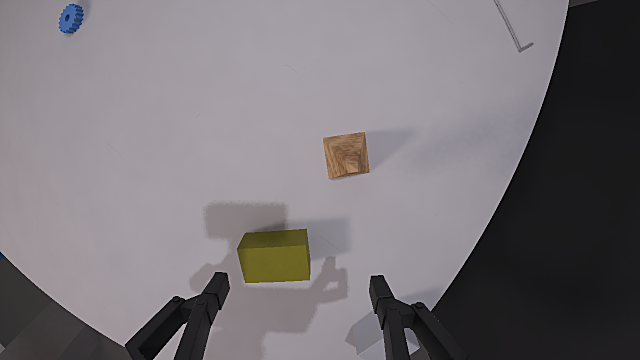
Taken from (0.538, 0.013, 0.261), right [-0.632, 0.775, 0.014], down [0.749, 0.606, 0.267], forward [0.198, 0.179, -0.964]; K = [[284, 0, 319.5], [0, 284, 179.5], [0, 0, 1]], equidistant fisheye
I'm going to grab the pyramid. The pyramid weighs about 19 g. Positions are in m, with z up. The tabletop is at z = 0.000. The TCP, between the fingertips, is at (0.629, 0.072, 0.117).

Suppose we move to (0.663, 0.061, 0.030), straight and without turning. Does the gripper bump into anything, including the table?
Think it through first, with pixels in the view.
Path of the gripper's tip: (298, 284) to (271, 244)
Height above the table: 0.117 m to 0.030 m
Nothing is in the way.
Answer: No
